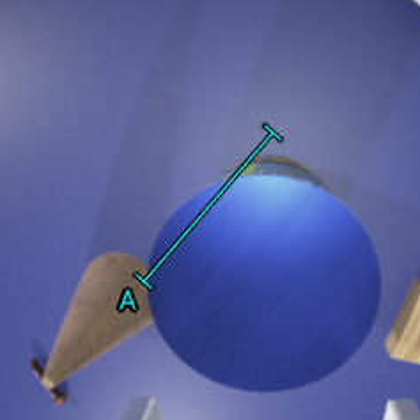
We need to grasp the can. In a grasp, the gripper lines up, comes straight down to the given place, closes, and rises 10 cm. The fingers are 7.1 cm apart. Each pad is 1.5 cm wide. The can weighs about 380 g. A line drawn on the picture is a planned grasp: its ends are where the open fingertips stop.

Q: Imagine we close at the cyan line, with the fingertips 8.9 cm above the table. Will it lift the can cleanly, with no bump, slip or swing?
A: No
